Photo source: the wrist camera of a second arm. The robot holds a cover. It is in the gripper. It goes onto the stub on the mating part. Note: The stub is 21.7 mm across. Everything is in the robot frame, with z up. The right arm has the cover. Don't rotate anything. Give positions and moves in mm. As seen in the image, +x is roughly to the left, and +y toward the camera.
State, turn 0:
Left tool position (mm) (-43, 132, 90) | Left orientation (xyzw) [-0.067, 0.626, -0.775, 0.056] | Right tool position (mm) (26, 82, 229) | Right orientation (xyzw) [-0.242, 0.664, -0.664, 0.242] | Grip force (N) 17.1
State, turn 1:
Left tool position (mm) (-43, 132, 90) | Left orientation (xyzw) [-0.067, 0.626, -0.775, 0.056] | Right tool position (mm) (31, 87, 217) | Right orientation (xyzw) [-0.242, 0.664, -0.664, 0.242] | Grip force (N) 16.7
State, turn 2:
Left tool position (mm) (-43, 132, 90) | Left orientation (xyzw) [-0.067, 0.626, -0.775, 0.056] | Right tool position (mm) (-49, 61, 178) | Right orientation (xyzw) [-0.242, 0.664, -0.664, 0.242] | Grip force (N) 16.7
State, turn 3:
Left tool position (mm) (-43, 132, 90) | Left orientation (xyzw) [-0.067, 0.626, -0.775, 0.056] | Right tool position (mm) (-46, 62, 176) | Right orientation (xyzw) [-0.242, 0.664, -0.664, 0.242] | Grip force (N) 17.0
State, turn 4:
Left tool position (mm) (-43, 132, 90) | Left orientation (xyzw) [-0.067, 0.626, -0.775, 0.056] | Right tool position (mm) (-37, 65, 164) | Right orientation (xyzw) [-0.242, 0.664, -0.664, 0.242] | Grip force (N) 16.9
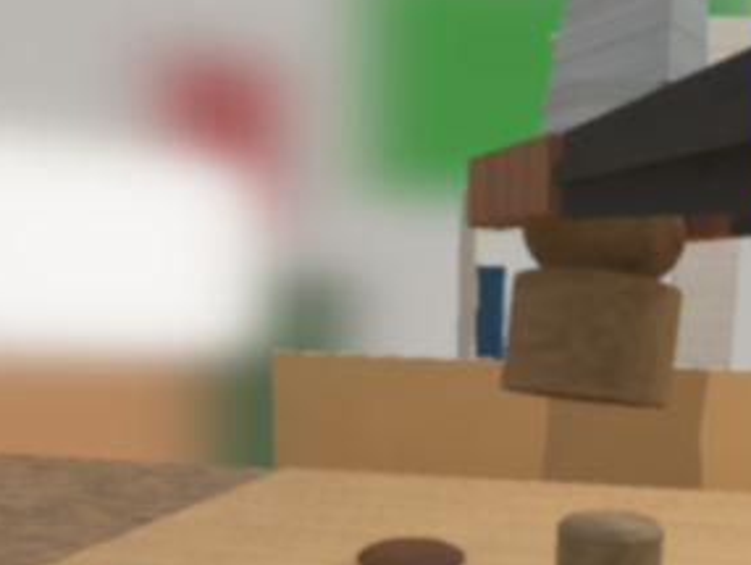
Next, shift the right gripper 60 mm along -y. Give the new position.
(-37, 5, 164)
